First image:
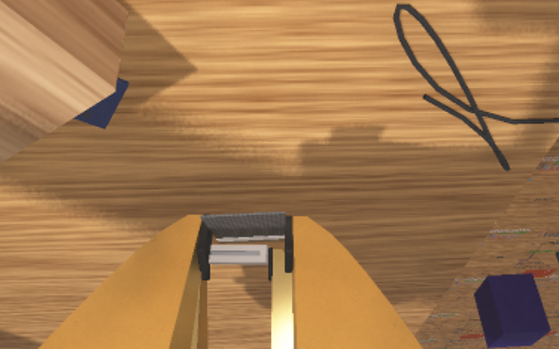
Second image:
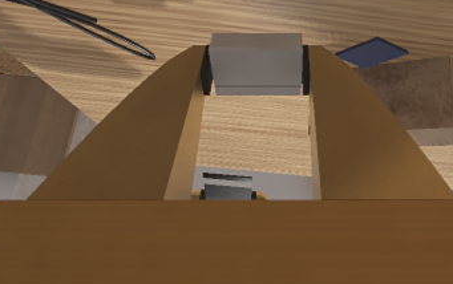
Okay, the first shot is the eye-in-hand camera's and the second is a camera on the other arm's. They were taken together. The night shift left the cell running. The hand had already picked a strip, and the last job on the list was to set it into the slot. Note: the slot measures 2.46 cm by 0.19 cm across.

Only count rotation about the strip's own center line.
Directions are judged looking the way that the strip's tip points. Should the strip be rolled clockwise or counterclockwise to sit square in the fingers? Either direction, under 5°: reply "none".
none

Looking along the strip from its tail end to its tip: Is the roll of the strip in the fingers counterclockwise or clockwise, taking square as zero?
Counterclockwise
